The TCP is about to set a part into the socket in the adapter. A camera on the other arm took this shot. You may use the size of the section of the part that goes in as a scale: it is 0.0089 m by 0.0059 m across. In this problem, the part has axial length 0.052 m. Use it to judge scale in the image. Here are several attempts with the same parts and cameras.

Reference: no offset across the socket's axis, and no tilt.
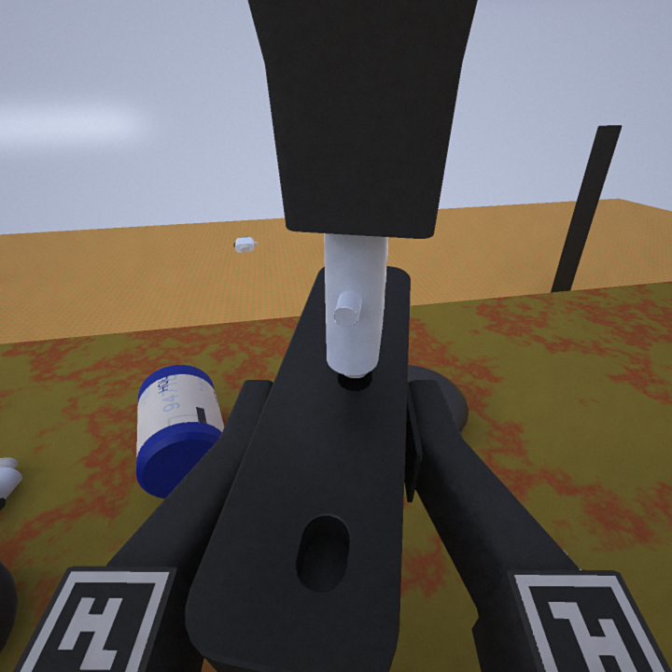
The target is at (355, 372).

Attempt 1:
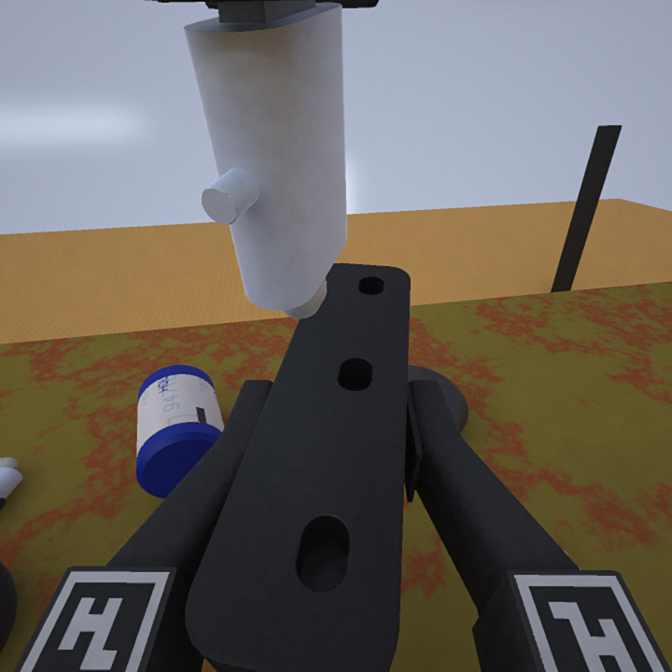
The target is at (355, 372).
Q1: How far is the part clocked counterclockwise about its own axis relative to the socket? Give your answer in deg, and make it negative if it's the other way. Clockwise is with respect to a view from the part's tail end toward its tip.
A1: -10
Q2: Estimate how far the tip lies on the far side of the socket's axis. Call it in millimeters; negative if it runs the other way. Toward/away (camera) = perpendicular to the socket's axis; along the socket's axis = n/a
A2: -8.7

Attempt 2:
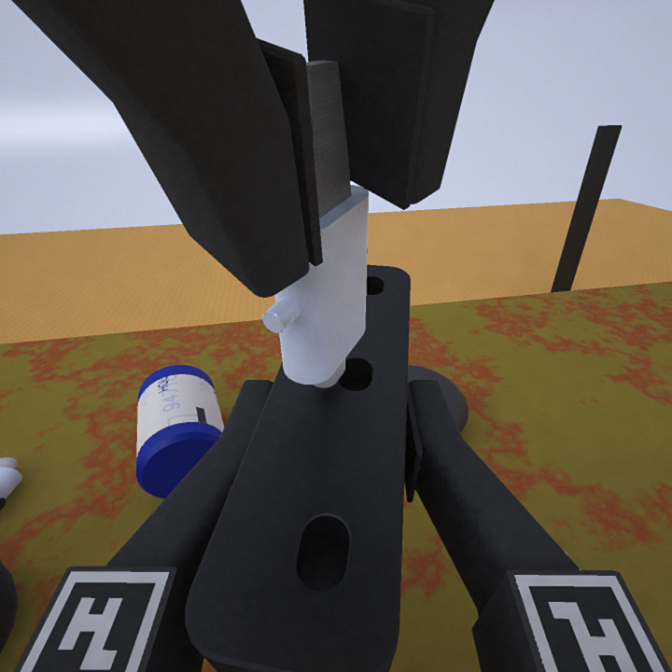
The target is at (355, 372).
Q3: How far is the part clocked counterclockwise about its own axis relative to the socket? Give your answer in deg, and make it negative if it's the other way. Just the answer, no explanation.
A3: -19
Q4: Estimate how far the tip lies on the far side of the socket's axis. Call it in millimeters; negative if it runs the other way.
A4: -3.0

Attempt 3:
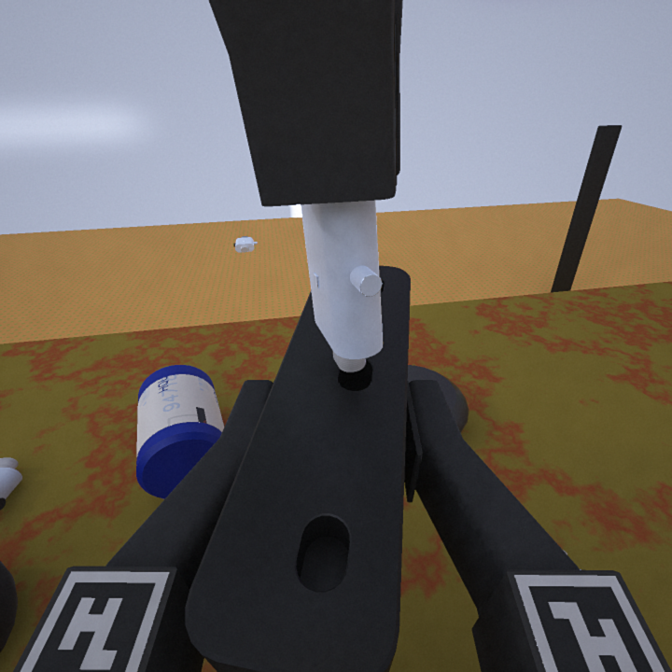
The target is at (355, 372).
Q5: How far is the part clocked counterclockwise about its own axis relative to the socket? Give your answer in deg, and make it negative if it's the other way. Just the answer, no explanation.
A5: 28
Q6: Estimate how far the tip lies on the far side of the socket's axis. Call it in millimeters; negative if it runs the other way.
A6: 1.0

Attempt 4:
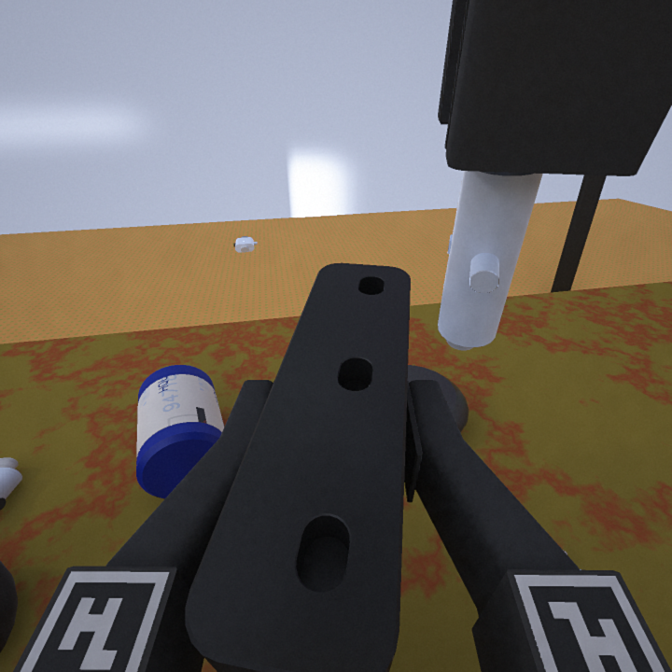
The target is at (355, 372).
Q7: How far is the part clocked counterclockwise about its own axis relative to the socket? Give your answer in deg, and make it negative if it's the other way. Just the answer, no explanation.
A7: -7

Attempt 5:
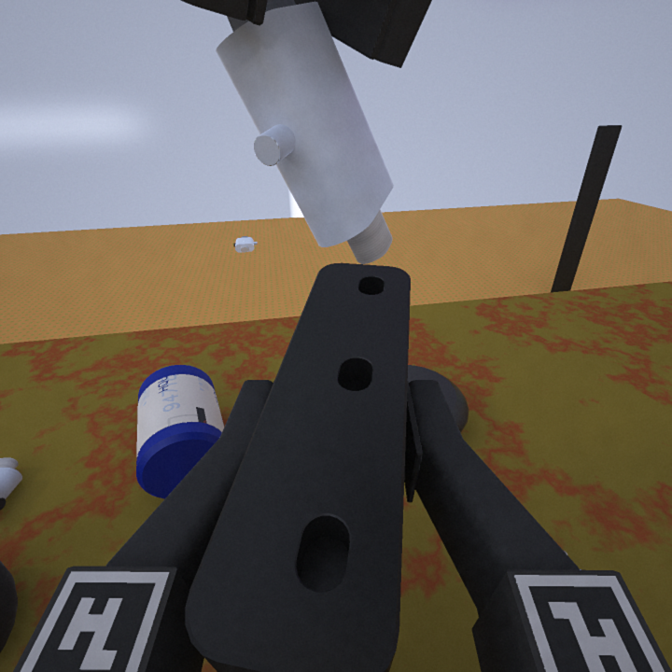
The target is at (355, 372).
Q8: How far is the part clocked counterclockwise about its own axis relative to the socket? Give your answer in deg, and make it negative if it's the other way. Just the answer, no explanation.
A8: -12
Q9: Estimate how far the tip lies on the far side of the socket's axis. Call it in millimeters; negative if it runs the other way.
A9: 3.1

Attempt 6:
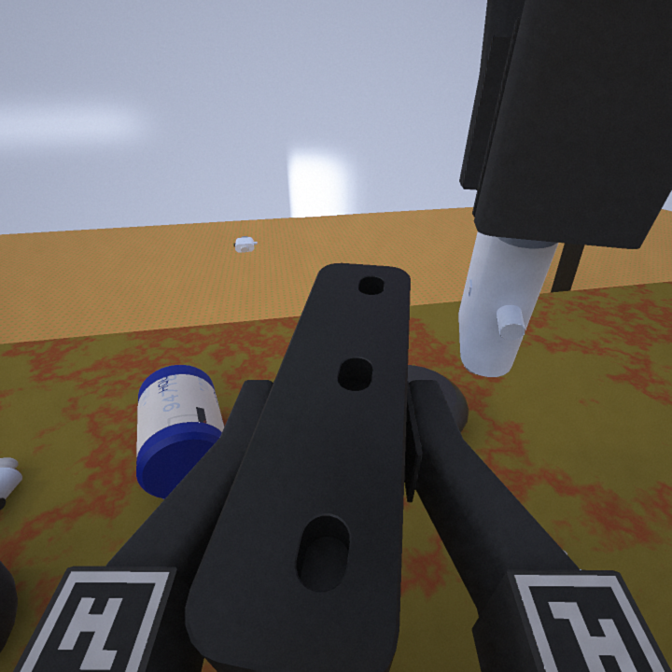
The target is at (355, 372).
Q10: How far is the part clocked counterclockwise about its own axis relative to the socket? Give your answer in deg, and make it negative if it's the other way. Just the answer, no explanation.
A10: -2
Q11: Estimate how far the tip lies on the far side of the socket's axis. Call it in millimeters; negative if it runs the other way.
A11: 10.1
